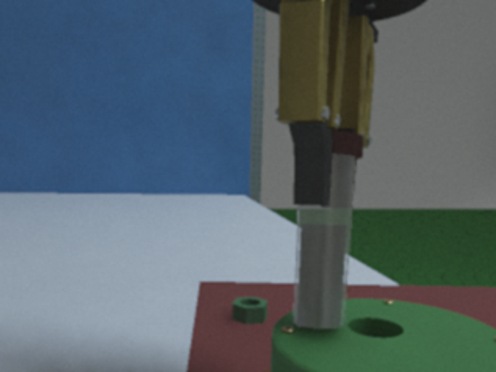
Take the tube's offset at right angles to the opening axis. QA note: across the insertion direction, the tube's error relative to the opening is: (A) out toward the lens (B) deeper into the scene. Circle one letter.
A
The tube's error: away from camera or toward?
Toward the camera.
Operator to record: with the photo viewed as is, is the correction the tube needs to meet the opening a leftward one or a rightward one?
Rightward
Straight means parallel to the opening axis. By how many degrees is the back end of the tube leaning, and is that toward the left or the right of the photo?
2°, toward the left.
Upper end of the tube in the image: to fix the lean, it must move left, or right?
right
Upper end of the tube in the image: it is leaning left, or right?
left
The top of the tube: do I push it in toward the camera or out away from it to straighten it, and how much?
In toward the camera, 10 degrees
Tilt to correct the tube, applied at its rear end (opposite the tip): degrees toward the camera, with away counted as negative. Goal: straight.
10°
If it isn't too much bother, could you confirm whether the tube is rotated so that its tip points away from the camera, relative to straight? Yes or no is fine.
No
